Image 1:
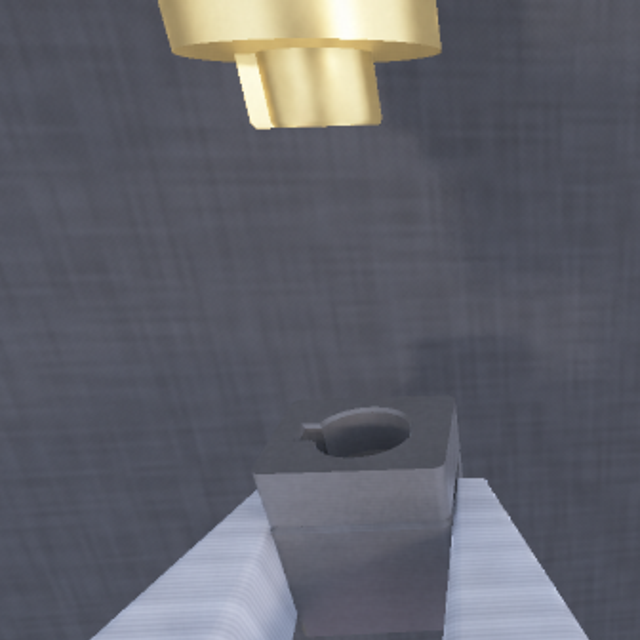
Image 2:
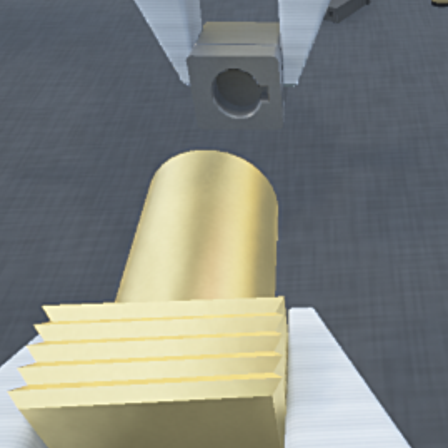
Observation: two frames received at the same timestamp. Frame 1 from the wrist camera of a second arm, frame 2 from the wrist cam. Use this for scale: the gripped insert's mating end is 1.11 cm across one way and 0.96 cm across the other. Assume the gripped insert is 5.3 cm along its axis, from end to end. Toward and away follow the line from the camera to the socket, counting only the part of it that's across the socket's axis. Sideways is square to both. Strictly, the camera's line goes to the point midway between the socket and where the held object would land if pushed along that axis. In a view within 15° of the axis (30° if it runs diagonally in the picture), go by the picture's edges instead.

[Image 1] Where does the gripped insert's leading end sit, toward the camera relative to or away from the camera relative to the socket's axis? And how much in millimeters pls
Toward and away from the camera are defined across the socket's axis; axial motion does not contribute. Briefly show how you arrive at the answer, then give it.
Image 1: tip at (328, 126), socket at (362, 430)
Image 2: tip at (218, 187), socket at (236, 94)
Let g be the gap along the axis, d the offset away from image 1's camera, and s the offset to the right in image 1
s ≈ 2.0 mm
In image 1 it looks 27.7 mm out along the axis: 0.88 g + 0.48 d - 0.01 s = 27.7
In image 2 it looks 1.5 mm across the axis (right is positive): 0.61 d - 0.79 s = 1.5
Solving: g = 28.7 mm, d = 5.0 mm
So: away, 5.0 mm
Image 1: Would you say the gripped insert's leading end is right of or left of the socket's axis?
right
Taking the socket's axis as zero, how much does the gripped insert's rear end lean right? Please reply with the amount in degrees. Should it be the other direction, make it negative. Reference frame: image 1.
-1
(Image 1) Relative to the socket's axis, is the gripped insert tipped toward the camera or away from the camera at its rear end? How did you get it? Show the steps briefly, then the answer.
If it were straight, the gripped insert would be seen about 85° from end-on
It's seen about 90° from end-on
Its rear end leans 90 - 85 = 5° away from the camera, so its tip points toward the camera
So: away
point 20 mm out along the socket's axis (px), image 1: (325, 240)
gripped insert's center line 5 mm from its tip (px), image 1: (316, 61)
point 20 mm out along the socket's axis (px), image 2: (223, 137)
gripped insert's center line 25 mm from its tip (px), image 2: (202, 286)
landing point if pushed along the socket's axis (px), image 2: (236, 119)
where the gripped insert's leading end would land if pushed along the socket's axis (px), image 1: (377, 406)
